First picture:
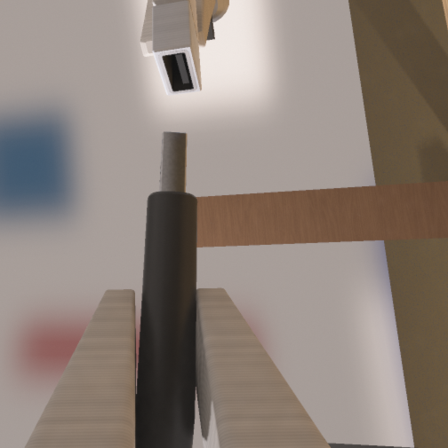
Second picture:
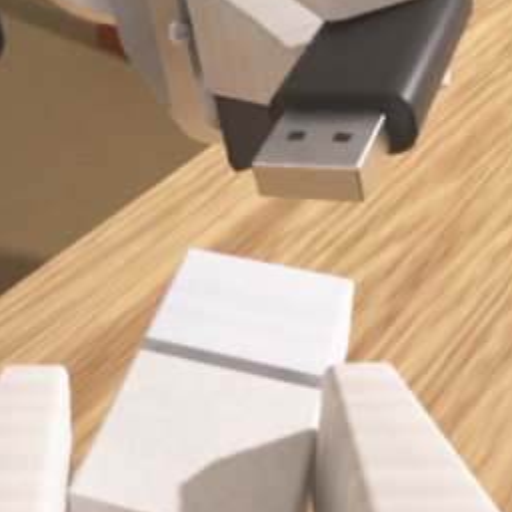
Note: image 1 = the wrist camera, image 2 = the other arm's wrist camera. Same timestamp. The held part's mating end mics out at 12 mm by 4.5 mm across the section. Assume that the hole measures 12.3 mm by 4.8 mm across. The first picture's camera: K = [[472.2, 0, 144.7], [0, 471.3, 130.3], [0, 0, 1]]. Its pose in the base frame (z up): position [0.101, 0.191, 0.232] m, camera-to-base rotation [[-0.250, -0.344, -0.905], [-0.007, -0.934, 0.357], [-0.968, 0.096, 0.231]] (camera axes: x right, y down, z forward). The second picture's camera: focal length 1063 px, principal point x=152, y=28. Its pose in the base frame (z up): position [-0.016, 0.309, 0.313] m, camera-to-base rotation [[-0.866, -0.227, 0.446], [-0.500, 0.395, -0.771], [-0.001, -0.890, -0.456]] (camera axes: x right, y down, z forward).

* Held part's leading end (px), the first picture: x=173, y=144

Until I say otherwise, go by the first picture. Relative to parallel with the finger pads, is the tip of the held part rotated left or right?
Right
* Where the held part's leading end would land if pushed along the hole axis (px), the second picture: x=270, y=282
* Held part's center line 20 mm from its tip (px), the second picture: x=358, y=89
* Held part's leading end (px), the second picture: x=306, y=183

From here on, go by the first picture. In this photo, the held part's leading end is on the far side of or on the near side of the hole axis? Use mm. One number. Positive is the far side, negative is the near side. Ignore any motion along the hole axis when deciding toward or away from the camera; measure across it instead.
0.5
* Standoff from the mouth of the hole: 17.4 mm
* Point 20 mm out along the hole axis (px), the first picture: x=181, y=154
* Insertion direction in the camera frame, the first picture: [0.01, -0.84, 0.54]
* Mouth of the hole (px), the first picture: x=178, y=72

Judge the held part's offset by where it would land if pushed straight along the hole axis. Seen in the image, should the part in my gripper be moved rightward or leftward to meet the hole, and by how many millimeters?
Rightward, 1.5 mm

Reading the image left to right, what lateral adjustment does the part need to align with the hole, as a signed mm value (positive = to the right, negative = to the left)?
+1.5 mm
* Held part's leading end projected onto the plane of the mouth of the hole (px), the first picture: x=171, y=74
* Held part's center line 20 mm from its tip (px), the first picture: x=169, y=249

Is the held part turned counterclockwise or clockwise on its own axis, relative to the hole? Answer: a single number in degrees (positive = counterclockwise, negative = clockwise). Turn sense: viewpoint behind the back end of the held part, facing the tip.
-13

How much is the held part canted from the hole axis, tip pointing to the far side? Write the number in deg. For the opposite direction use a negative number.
-8

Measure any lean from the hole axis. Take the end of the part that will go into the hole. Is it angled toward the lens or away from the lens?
Toward the lens
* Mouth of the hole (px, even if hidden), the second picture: x=266, y=295
